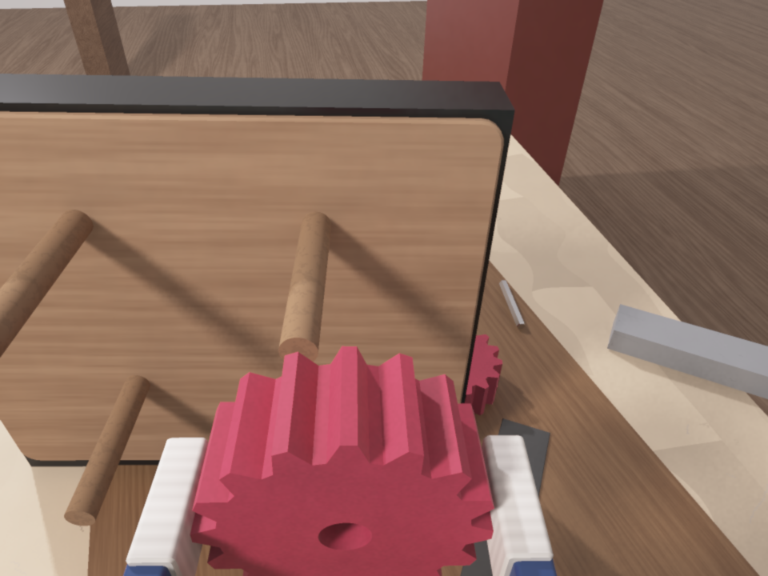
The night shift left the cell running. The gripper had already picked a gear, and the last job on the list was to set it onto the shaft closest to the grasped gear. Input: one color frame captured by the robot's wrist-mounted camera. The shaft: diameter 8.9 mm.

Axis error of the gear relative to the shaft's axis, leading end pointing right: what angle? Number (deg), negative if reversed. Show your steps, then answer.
Leading end at (346, 439)
10 mm back along its center line: (345, 484)
If it were straight, that would be at (344, 484)
The difference has a component of 1.4 px right
At about 5.49 px/mm, that's 1.4 / 5.49 = 0.3 mm
Its back end leans asin(0.3 / 10) = 2° that way, so its leading end points left
Final answer: -2
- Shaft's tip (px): (298, 351)
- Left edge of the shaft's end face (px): (278, 350)
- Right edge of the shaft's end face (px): (318, 353)
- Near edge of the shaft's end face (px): (299, 337)
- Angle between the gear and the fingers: 1°
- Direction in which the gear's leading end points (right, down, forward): [-0.04, -0.62, 0.78]
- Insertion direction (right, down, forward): [-0.02, -0.62, 0.78]
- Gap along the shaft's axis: 22.3 mm
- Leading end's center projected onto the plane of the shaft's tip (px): (349, 357)
